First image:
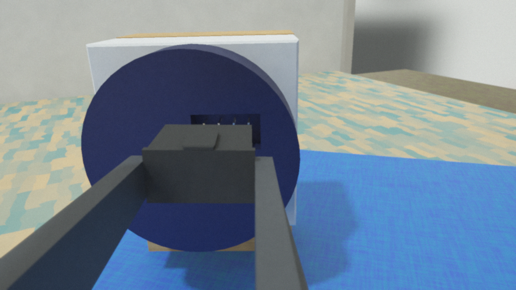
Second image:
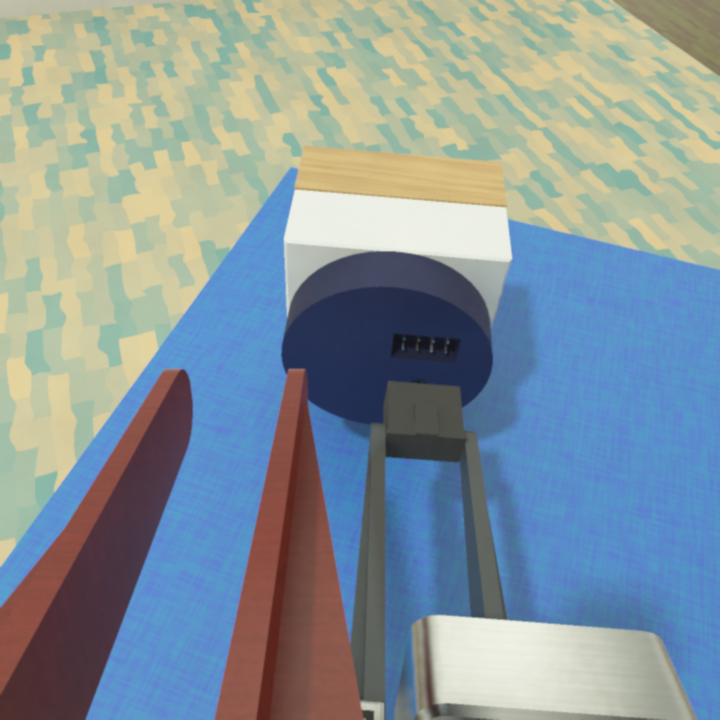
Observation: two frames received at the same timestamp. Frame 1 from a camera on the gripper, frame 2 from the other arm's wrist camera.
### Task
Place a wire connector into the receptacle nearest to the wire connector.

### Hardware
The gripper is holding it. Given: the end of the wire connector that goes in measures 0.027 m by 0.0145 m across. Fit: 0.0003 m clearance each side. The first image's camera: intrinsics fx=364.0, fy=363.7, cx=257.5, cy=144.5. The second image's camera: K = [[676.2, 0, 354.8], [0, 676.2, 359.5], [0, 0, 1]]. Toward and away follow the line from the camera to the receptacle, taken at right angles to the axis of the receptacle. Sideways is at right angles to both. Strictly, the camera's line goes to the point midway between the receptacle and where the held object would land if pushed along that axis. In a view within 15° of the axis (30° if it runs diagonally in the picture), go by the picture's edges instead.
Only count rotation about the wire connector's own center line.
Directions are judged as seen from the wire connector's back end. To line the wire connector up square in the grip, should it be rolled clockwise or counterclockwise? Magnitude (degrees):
0°

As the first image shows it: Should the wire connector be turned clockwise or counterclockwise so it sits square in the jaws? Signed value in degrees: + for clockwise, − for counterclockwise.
0
